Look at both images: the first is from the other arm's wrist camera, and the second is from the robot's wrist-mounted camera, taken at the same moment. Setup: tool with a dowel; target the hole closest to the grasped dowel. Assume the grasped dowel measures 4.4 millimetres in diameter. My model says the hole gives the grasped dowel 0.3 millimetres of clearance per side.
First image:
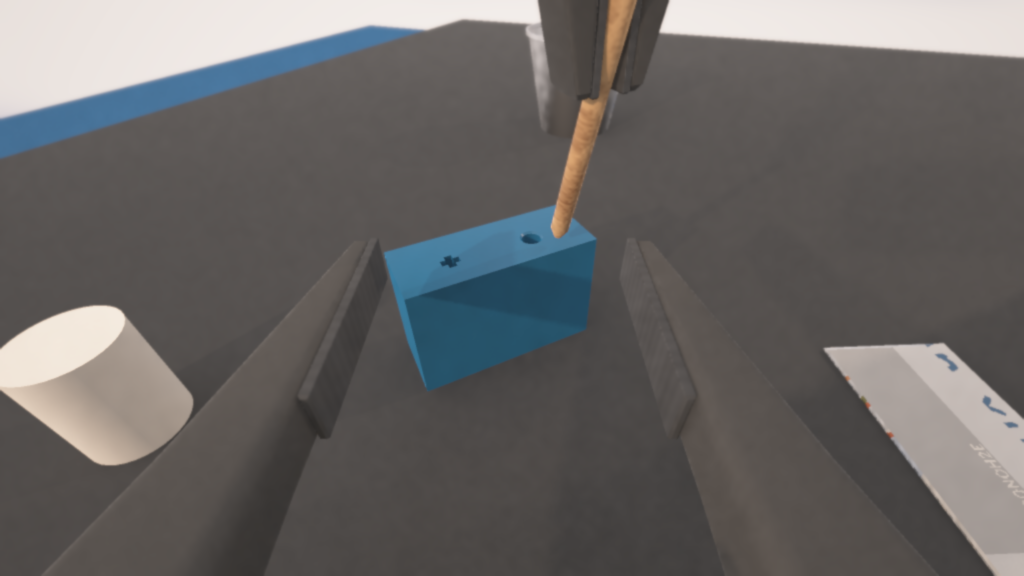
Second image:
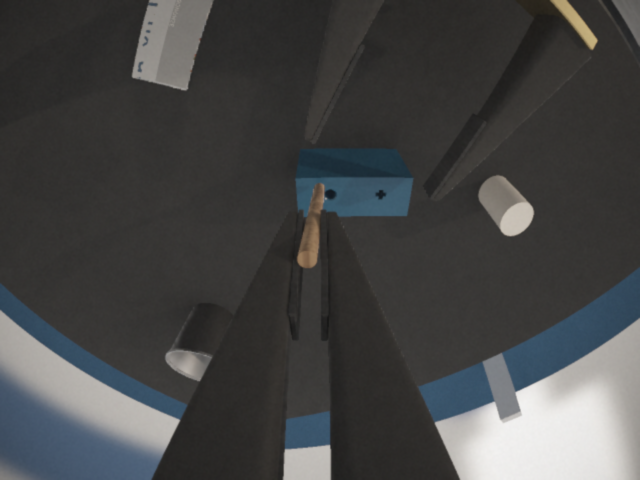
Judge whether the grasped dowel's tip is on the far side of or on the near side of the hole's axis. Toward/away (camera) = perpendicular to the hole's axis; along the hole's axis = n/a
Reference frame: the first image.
near side

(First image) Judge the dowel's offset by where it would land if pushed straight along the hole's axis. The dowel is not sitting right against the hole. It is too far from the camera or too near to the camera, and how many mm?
Too near to the camera, by 2.8 mm.

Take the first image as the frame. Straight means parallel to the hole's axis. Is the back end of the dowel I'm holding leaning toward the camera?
Yes.

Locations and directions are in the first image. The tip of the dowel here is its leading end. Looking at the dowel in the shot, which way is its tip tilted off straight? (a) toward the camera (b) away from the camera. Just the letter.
b

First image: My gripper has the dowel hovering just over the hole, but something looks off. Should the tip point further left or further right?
Further right.

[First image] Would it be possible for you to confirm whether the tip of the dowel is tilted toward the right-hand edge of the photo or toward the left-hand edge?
It is tilted toward the left-hand edge.

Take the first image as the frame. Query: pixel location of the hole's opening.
(531, 237)

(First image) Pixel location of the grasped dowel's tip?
(557, 235)

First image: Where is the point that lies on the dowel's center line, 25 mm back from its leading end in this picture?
(581, 150)

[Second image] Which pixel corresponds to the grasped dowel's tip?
(319, 186)

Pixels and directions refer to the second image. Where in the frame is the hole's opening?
(330, 195)

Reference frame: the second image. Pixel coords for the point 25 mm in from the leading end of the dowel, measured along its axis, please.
(316, 206)

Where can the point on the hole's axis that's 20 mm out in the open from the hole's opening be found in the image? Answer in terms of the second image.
(331, 221)

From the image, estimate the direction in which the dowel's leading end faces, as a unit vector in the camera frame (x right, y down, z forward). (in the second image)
[0.04, -0.44, 0.90]

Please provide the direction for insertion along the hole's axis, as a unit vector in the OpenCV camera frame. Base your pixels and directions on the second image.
[0.00, -0.64, 0.77]

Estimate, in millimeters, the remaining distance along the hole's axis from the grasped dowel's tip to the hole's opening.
2.7 mm

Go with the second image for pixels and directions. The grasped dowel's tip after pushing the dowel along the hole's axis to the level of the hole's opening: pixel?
(319, 183)

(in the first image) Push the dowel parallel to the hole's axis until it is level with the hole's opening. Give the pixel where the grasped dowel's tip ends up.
(557, 244)

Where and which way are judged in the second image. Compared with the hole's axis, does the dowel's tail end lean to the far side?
no

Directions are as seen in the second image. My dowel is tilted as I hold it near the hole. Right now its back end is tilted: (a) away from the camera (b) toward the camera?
b
